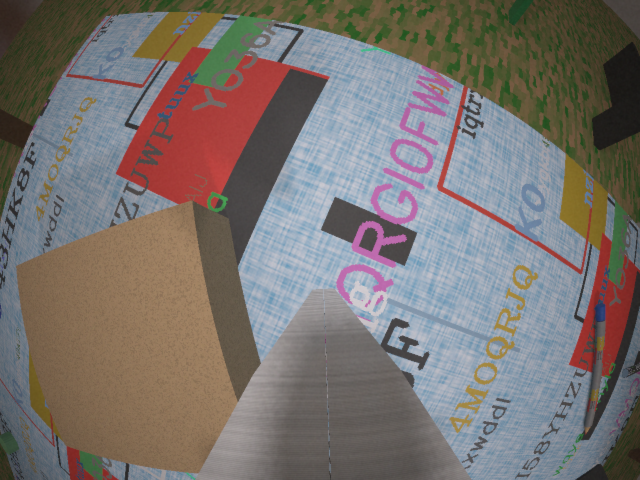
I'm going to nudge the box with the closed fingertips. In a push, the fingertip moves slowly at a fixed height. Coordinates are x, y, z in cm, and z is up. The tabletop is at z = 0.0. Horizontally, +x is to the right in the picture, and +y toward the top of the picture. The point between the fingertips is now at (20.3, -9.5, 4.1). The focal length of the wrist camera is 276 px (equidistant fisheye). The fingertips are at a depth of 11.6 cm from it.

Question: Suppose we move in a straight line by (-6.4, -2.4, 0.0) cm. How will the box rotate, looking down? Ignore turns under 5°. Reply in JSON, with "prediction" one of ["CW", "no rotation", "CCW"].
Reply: {"prediction": "no rotation"}

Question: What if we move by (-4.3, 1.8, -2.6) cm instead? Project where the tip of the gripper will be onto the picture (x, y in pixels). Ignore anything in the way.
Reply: (242, 253)

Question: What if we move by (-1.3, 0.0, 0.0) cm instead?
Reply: (293, 293)
